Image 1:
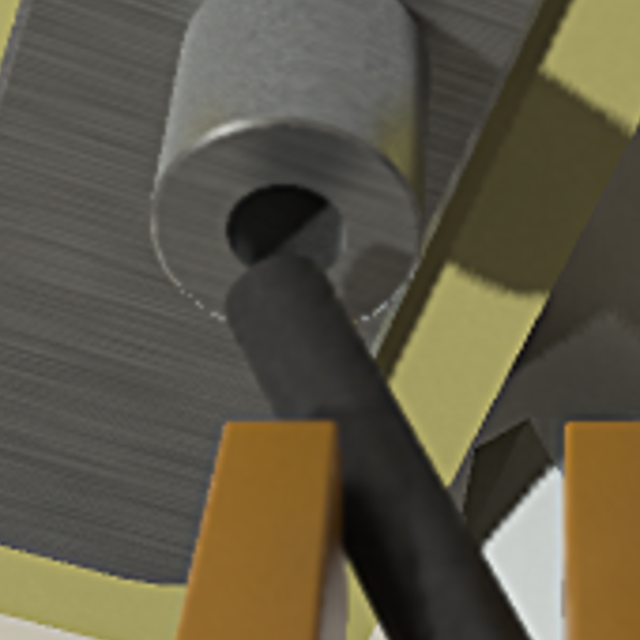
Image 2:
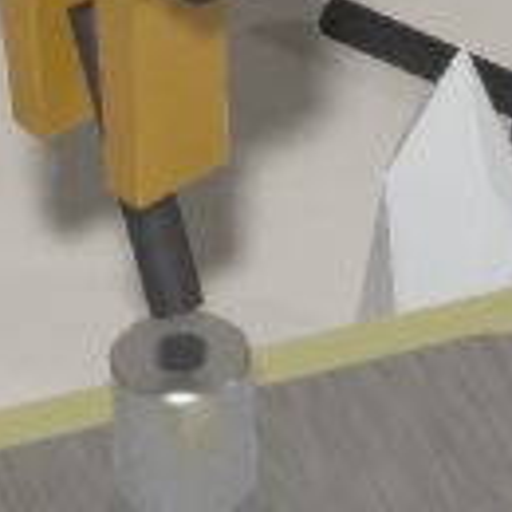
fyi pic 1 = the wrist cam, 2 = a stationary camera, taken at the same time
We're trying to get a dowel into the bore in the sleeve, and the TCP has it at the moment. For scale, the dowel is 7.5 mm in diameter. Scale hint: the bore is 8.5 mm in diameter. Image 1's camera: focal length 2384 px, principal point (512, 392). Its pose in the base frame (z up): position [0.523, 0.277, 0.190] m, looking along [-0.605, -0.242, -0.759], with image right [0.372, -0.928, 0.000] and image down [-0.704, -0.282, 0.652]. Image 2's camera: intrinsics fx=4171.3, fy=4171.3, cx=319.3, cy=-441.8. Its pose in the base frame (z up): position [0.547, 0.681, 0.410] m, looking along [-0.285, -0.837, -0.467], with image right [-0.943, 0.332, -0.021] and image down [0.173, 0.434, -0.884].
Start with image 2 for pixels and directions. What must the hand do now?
Tilt the dowel's back end 12 degrees right and 20 degrees towards the camera, pivoting on its tip. Then guide it straight in.
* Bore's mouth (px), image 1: (286, 233)
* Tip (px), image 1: (277, 299)
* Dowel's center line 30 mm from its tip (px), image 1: (440, 605)
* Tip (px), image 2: (177, 307)
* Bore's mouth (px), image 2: (180, 352)
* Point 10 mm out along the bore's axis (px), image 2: (177, 292)
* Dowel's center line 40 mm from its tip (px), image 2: (100, 23)
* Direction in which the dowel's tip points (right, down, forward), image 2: [0.25, 0.96, 0.15]
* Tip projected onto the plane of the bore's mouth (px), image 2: (179, 353)
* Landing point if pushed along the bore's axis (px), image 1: (285, 230)
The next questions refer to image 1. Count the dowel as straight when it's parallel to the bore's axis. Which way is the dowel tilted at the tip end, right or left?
Left
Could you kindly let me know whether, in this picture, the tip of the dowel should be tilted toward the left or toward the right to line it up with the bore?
The tip should be tilted toward the right.
